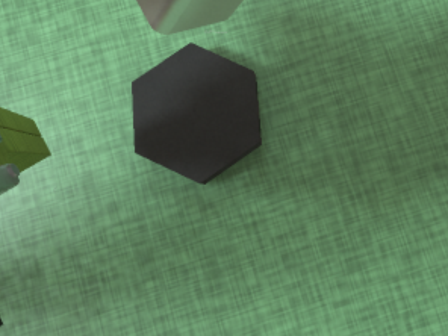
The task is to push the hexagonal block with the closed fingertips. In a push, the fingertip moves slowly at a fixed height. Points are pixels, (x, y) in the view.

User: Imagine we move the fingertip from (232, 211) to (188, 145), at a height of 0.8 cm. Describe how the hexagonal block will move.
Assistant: It slides, and turns clockwise by about 15° (seen from above).
